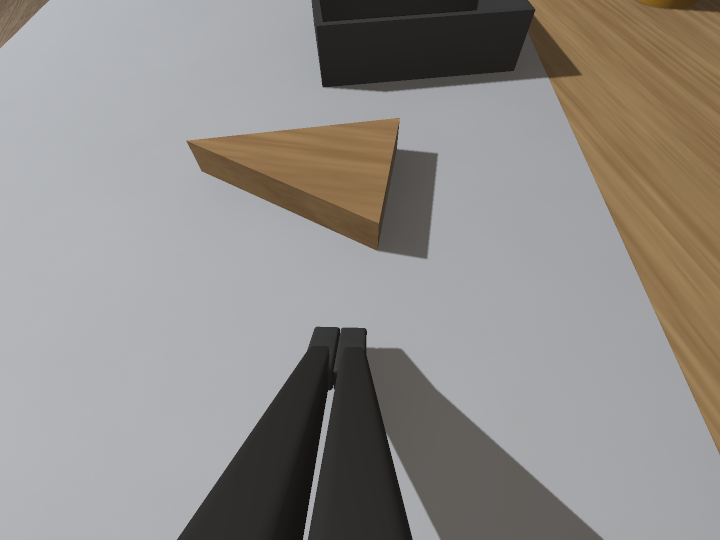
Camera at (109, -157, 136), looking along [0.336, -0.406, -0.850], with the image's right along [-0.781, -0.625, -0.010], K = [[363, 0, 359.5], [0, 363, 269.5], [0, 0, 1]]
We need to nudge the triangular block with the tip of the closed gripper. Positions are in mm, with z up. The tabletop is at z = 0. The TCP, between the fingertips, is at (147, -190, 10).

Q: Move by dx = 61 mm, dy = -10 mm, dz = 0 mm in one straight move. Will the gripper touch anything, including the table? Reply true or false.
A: false

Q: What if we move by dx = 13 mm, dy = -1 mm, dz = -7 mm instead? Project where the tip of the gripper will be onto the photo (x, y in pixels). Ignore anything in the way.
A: (318, 319)

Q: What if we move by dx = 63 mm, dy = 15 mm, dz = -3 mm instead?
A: (202, 278)

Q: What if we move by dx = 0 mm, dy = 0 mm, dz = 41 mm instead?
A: (332, 280)
